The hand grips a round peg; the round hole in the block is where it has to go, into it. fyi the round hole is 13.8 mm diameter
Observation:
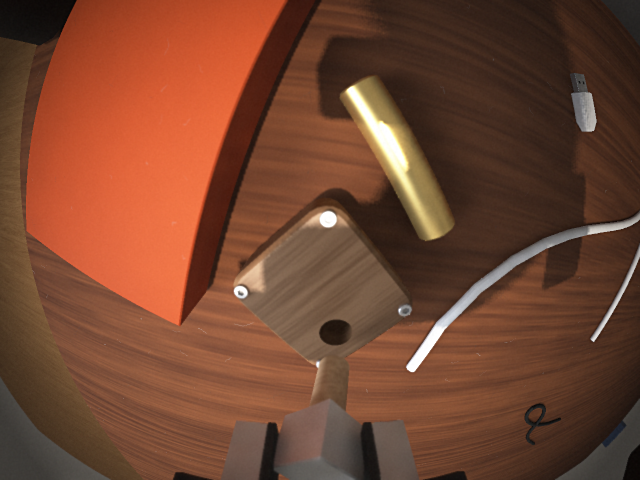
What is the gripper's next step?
Swing the round peg's back end 8° right and 3° away from the camera, pivoting on its tip. Move the round peg 2 mm right and 7 mm toward the camera. Then push it straight in.
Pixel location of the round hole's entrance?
[335, 332]
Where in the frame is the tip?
[334, 366]
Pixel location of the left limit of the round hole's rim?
[319, 334]
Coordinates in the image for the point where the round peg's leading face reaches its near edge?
[333, 355]
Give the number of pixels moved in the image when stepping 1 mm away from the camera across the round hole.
1.9
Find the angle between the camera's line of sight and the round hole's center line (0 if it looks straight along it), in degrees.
37°
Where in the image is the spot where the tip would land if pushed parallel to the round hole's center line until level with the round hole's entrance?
[332, 345]
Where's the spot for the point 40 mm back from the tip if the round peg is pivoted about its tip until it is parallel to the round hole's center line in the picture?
[340, 459]
